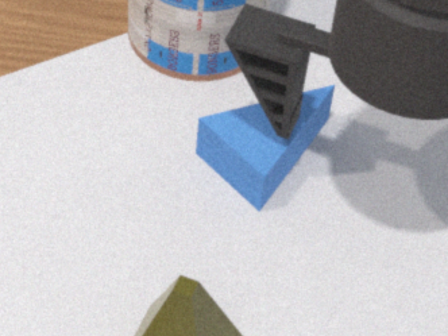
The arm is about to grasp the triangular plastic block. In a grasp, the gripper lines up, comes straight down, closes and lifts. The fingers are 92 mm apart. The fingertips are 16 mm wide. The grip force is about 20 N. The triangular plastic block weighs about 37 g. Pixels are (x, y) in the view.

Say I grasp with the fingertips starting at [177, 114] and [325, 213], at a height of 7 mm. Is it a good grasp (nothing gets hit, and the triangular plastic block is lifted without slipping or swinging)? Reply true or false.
true
